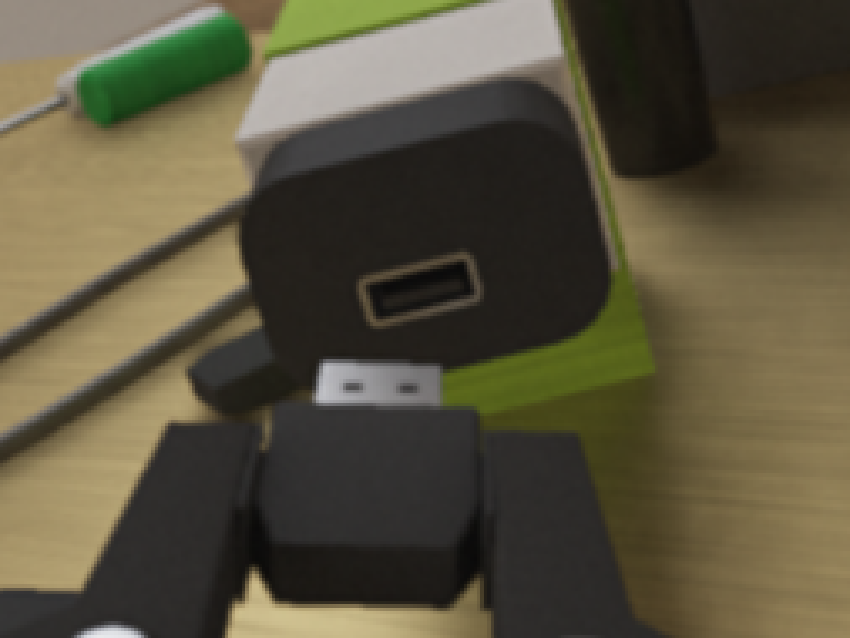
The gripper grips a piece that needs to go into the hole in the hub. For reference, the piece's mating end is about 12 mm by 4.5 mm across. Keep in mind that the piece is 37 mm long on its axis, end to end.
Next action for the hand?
Roll the piece 18° anticlockwise, as seen from its back end. Move the piece 3.2 mm to the right and 1.8 mm further from the camera. Then guide it straight in.
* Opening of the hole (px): (420, 290)
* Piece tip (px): (382, 383)
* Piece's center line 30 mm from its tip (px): (367, 535)
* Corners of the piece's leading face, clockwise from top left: (322, 361), (442, 365), (441, 405), (321, 402)
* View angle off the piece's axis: 25°
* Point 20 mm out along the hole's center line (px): (415, 359)
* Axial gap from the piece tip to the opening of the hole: 30.5 mm
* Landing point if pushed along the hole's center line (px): (394, 273)
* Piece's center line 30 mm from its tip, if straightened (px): (364, 536)
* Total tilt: 1°
